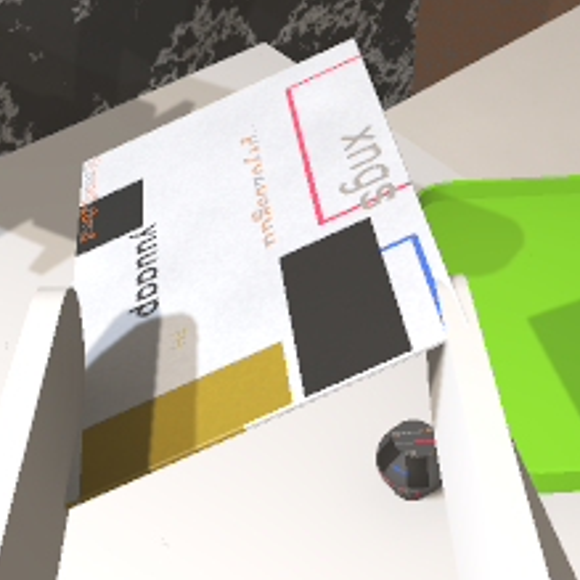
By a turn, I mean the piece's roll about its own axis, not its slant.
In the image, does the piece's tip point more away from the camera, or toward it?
Away
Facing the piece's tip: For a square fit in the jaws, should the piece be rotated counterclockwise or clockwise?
Counterclockwise
